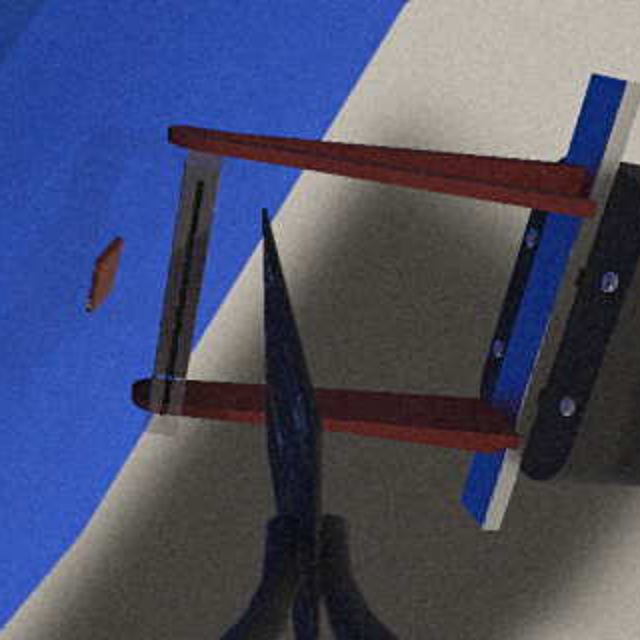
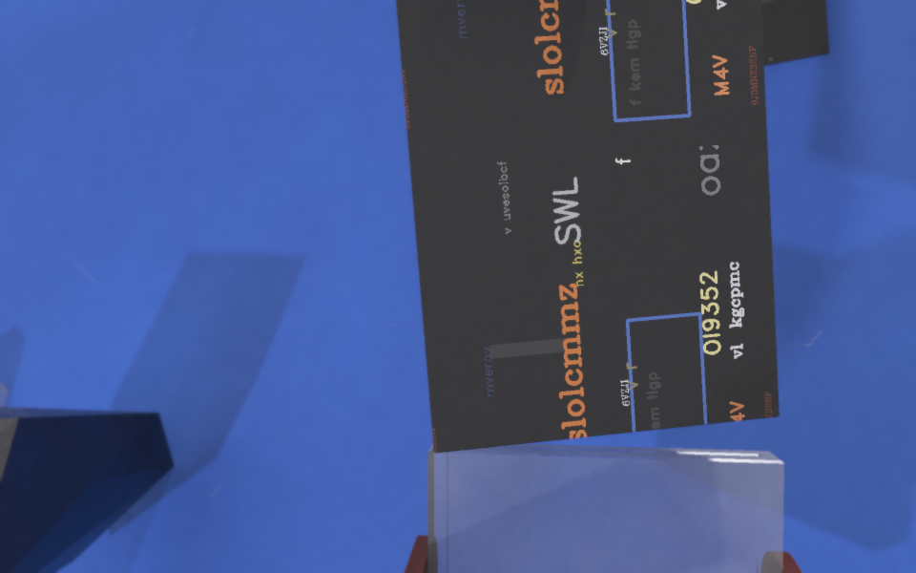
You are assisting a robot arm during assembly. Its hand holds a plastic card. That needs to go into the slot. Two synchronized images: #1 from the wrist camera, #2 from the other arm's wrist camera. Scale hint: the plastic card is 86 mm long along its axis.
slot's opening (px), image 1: (180, 308)
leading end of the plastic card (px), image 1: (266, 334)
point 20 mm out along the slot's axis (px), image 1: (173, 340)
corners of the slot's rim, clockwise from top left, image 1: (196, 185), (203, 187), (165, 420), (159, 419)
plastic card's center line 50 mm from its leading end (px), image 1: (289, 461)
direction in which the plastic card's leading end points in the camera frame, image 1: [-0.11, -0.48, 0.87]
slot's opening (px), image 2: (599, 450)
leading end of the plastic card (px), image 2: (609, 434)
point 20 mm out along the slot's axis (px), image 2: (600, 338)
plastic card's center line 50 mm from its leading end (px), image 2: (588, 102)
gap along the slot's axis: 6.8 mm
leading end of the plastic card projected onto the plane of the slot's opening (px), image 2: (609, 478)
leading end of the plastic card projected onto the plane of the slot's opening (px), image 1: (266, 323)
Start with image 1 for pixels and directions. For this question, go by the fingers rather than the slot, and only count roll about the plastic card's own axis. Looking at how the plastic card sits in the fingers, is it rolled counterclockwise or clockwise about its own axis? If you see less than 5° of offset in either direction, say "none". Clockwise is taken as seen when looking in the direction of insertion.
none
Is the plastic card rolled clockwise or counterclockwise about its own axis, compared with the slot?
counterclockwise
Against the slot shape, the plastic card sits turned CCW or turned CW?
CCW
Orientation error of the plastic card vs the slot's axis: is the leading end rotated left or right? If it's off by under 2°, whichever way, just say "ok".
left
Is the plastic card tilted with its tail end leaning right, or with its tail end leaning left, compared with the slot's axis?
right
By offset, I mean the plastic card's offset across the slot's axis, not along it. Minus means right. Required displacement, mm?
18.5 mm
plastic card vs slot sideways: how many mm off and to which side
18.5 mm, right
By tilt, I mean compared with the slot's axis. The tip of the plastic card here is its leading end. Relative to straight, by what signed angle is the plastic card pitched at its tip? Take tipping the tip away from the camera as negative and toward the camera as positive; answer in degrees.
+5°
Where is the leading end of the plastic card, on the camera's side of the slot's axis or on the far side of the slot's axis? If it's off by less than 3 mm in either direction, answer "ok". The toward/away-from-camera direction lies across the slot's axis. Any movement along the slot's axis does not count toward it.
ok
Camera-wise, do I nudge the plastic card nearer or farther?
nearer
